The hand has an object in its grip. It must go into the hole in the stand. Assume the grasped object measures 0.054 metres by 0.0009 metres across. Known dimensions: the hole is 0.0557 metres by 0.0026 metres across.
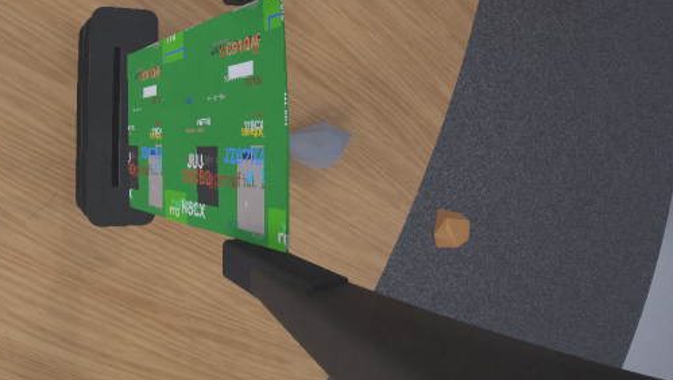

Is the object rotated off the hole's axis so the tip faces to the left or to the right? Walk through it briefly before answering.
Tip at (129,130)
50 mm back along its center line: (199,126)
If it were straight, that would be at (175,133)
The difference has a component of 24.9 px to the right
At about 3.6 px/mm, that's 24.9 / 3.6 = 6.9 mm
Its back end leans asin(6.9 / 50) = 8° that way, so its tip points to the left
=> Left
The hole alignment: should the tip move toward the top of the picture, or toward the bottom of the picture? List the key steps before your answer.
Tip at (129,130), hole at (116,116)
Gap along the axis ≈ 21.3 mm
Pushed straight in, it lands at (116,129)
Its miss has a component of 13.3 px toward the bottom of the picture
Scale that way ≈ 2.52 px/mm
Offset = 13.3 / 2.52 = 5.3 mm
=> Up
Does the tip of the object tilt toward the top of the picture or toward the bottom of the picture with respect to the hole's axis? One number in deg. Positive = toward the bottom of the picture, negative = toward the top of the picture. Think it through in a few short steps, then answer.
Tip at (129,130)
50 mm back along its center line: (199,126)
If it were straight, that would be at (175,133)
The difference has a component of 7.4 px toward the top of the picture
At about 3.84 px/mm, that's 7.4 / 3.84 = 1.9 mm
Its back end leans asin(1.9 / 50) = 2° that way, so its tip points toward the bottom of the picture
=> 2
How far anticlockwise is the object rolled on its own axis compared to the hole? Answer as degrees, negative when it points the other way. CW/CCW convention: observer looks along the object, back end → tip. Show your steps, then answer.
Across its tip, its midline runs from (128,59) to (130,202)
Matched to the hole, that would run from (129,59) to (129,202)
So it's rolled about 1° anticlockwise
=> 1
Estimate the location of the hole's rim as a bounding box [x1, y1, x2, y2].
[112, 46, 121, 186]
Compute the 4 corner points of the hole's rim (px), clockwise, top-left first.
(114,46), (121,47), (118,186), (112,186)
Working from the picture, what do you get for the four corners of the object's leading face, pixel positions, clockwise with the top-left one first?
(127,59), (129,59), (131,202), (129,202)
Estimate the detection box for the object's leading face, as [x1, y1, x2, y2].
[127, 59, 131, 202]
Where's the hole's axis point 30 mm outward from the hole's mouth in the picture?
(135,115)
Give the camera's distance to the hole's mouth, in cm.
19.6 cm
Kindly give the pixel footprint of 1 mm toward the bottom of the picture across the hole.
2.5
